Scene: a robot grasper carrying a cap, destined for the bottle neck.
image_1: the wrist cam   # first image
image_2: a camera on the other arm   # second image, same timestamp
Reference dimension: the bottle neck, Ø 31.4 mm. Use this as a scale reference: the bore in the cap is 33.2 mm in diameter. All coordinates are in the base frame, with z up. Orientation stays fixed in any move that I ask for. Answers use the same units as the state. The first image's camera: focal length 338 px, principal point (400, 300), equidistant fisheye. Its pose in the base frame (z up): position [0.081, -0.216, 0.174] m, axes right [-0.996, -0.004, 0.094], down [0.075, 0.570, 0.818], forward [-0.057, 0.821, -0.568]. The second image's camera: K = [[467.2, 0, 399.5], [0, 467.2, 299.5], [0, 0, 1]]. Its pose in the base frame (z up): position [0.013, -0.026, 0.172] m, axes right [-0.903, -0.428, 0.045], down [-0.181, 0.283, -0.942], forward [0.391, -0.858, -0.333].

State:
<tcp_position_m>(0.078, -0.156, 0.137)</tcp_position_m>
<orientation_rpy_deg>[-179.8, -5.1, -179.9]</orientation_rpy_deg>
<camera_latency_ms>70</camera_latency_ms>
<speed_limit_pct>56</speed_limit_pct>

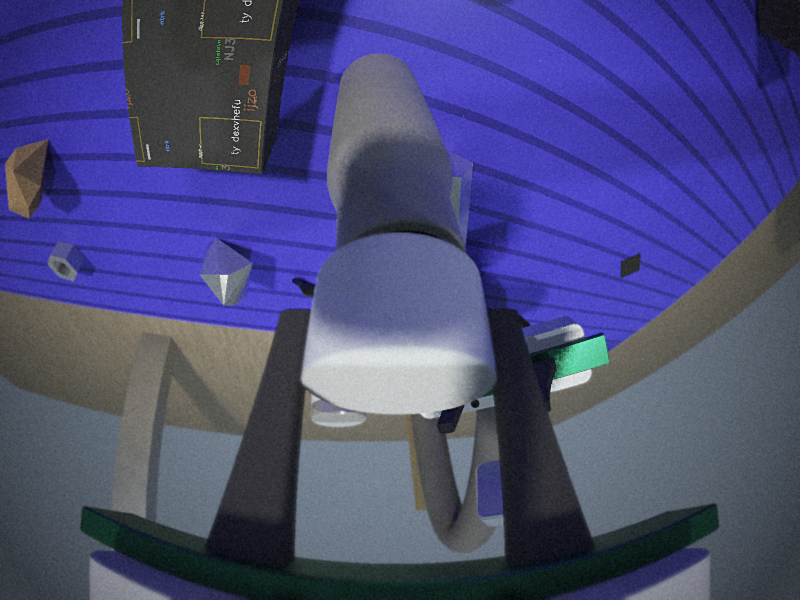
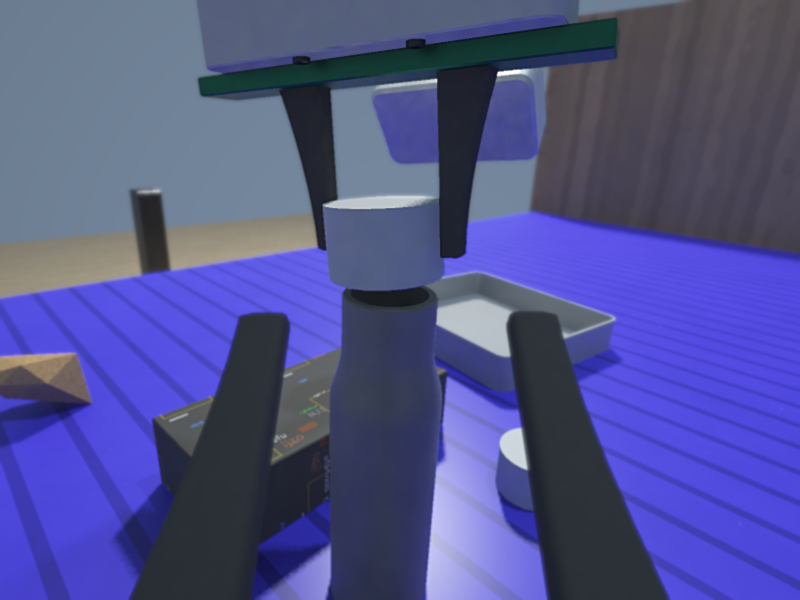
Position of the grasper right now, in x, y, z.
(0.078, -0.156, 0.137)
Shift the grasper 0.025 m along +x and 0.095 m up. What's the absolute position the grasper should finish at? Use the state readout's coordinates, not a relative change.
(0.103, -0.156, 0.232)
